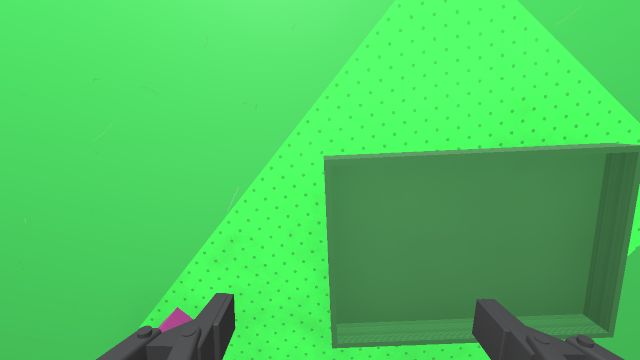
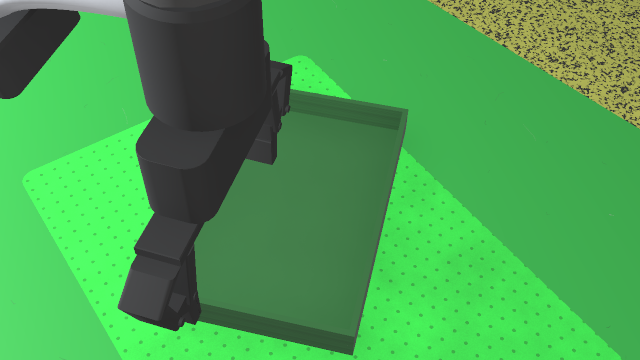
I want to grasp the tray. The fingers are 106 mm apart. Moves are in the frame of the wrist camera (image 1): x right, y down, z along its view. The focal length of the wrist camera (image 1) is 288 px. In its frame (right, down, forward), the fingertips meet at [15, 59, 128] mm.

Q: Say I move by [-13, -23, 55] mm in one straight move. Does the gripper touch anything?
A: No

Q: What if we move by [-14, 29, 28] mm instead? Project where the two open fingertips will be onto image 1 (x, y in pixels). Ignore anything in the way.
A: [225, 340] and [420, 344]
